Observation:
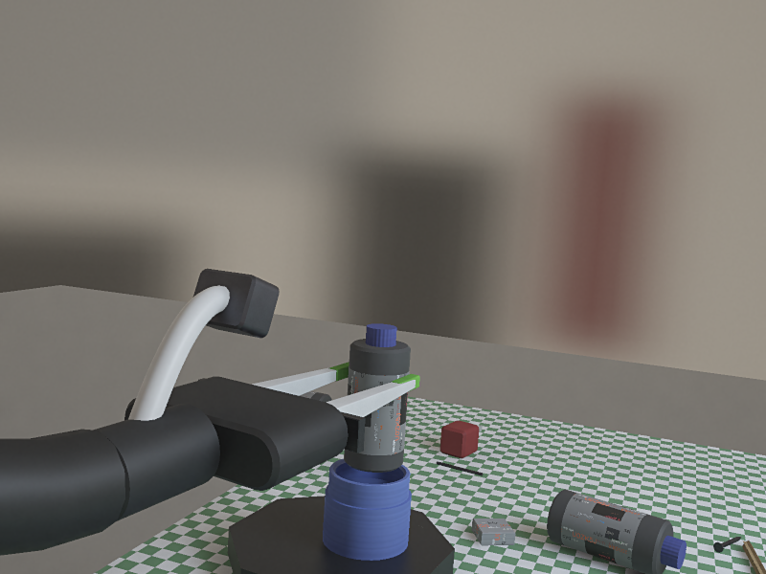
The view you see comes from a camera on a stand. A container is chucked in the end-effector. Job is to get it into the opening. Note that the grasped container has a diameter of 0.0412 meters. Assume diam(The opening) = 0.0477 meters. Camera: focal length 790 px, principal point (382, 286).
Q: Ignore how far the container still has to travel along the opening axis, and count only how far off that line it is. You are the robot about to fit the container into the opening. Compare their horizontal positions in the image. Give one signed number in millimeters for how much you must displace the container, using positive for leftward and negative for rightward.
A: +2 mm
